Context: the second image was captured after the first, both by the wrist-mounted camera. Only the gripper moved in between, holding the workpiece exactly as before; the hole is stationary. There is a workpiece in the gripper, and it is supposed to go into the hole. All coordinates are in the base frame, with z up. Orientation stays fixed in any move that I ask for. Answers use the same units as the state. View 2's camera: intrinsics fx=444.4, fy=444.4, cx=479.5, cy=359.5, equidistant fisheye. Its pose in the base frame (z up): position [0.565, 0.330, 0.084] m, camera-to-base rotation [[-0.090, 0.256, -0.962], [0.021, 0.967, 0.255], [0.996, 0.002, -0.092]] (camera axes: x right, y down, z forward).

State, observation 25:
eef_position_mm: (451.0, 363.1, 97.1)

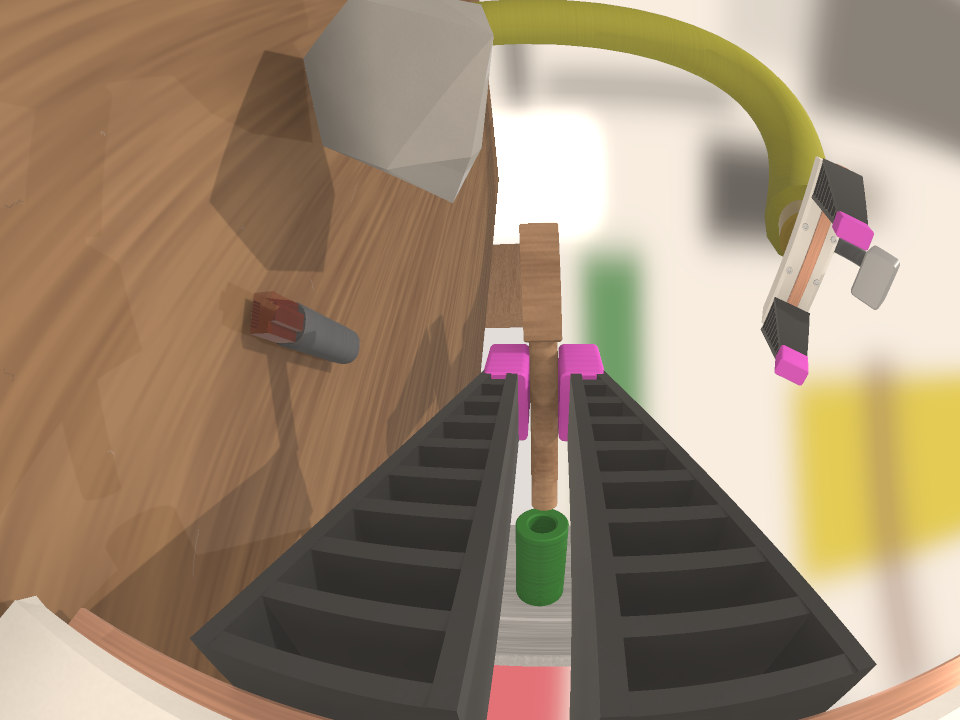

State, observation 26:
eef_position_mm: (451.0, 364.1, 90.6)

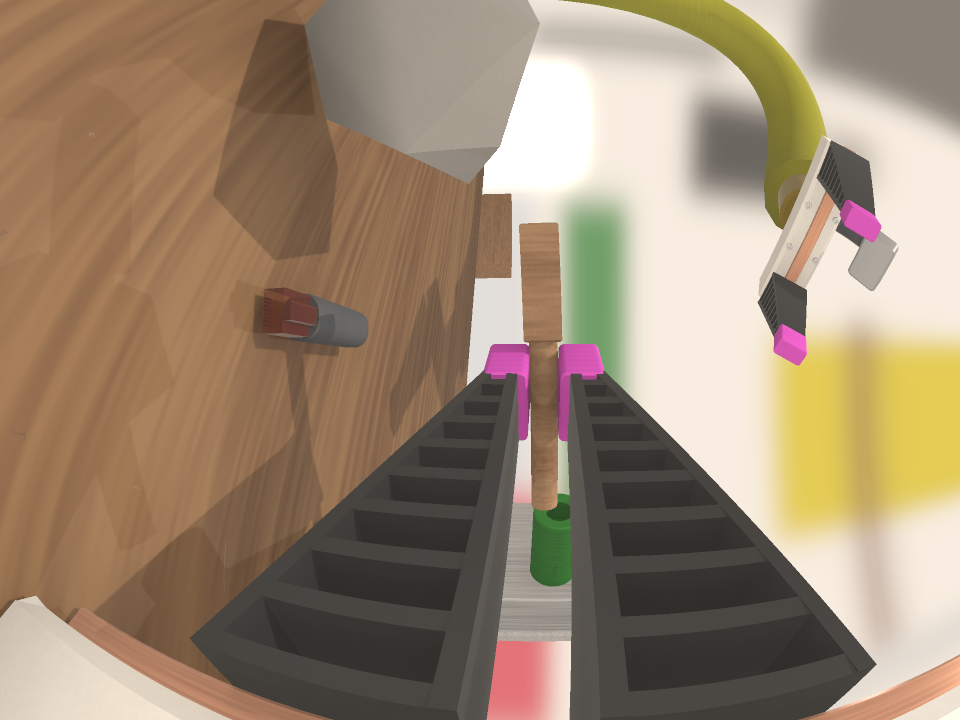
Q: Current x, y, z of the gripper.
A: (451.0, 364.1, 90.6)
